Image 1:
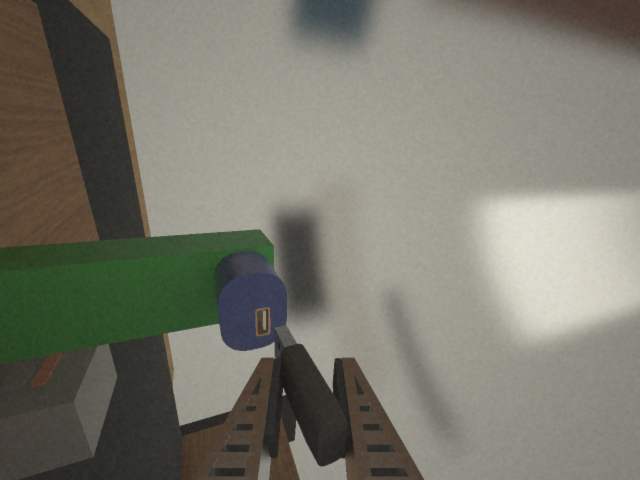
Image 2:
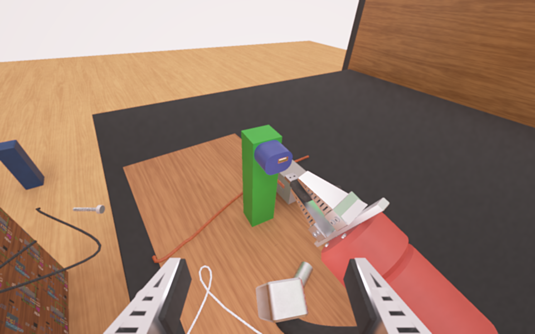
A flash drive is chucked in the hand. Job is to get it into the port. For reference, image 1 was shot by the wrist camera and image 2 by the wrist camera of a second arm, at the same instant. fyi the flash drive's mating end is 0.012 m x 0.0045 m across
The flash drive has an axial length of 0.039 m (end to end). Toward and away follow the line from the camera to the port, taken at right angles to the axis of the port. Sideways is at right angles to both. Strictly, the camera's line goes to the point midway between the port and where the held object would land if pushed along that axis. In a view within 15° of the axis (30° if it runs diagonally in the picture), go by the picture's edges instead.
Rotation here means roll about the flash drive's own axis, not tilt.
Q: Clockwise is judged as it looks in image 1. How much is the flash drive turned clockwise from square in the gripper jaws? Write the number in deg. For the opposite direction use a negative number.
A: 2
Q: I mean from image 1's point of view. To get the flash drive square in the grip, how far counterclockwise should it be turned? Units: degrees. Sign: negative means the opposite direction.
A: 2
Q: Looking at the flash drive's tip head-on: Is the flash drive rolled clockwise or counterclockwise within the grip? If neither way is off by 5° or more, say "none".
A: none
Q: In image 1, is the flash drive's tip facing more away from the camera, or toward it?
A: Away
